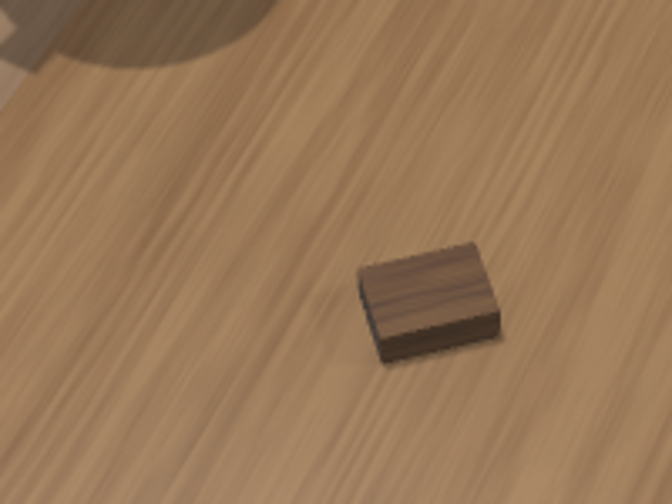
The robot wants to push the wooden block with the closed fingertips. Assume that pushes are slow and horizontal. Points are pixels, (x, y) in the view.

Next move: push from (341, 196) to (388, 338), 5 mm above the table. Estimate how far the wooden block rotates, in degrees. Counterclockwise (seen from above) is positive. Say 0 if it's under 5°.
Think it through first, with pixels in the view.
In the view, it goes mostly down.
The center of mass is at (428, 302).
The push's line passes left of the center of mass.
Pushing down, left of the center of mass, turns it counterclockwise.
Answer: 58
